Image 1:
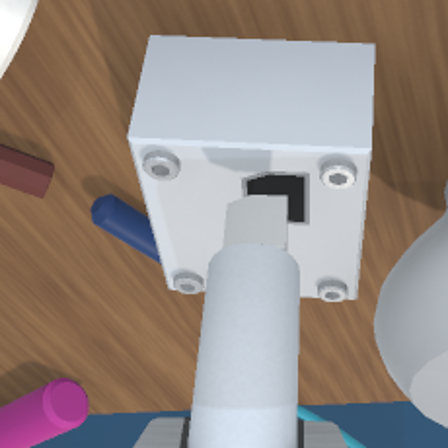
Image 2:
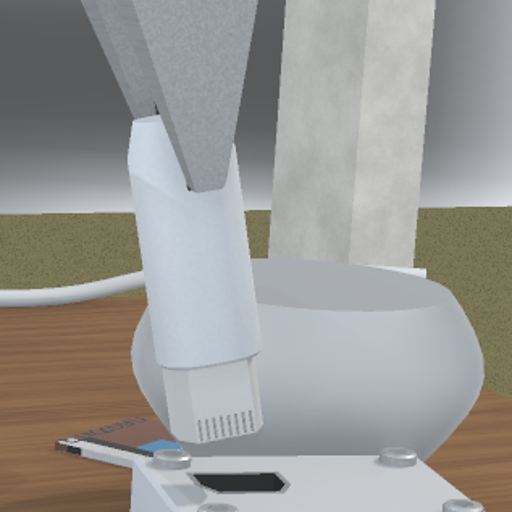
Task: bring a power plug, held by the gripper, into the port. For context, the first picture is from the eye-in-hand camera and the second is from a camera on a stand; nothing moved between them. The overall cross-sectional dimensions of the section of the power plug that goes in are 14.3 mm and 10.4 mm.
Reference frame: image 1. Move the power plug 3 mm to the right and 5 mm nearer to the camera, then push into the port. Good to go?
Not yet. That move goes the wrong way. Swing the power plug's back end 11 degrees further from the camera, pivoting on its tip. Shift the power plug 3 mm to the right and 5 mm further from the camera. Then guide it straight in.

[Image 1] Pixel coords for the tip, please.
[257, 223]

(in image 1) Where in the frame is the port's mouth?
[276, 198]

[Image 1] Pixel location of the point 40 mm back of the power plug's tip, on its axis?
[245, 415]

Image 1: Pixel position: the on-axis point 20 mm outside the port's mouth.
[266, 290]

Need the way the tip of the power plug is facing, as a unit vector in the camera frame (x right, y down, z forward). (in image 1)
[0.02, -0.74, 0.67]

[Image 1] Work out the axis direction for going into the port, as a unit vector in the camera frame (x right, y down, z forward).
[0.08, -0.85, 0.51]

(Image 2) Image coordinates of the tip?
[220, 432]

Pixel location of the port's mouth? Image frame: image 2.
[241, 482]

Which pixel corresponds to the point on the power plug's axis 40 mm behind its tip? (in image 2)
[186, 192]

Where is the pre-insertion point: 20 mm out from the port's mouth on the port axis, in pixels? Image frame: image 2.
[249, 366]

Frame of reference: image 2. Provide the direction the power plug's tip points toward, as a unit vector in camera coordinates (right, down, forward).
[0.13, 0.97, 0.20]

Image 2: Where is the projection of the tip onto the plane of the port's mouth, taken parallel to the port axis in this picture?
[216, 487]

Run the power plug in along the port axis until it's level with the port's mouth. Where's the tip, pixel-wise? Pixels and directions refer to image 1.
[262, 181]

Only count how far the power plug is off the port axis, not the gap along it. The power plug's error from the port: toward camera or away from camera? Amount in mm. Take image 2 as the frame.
Toward camera, 4 mm.

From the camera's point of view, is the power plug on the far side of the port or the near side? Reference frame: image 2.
The near side
